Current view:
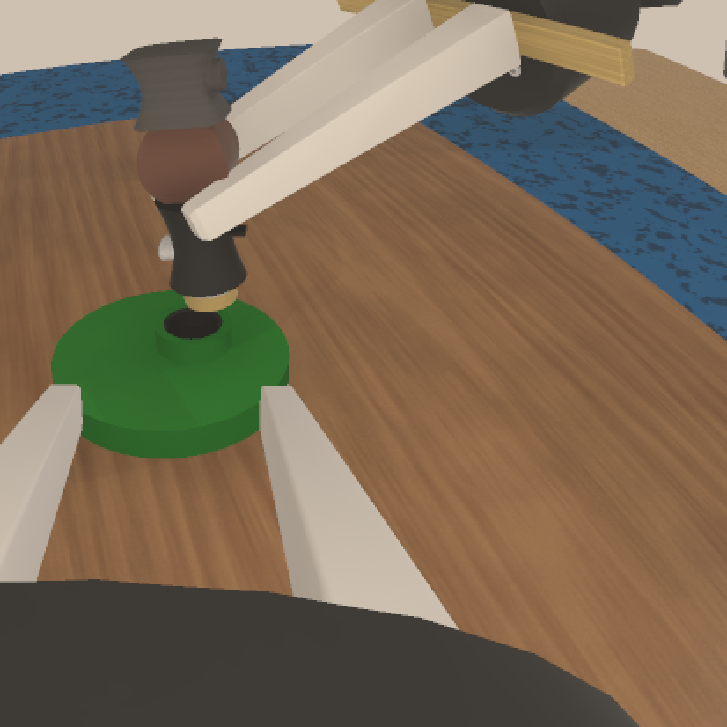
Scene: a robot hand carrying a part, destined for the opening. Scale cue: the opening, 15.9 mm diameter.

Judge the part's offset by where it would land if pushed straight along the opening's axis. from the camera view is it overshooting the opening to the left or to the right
to the right
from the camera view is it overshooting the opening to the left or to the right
to the right
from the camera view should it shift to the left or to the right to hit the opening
to the left
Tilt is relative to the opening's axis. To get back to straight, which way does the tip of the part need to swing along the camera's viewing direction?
Away from the camera
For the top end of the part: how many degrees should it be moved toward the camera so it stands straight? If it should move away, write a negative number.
+2.1°
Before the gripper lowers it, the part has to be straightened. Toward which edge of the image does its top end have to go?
Right
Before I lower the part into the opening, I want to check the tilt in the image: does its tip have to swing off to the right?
No
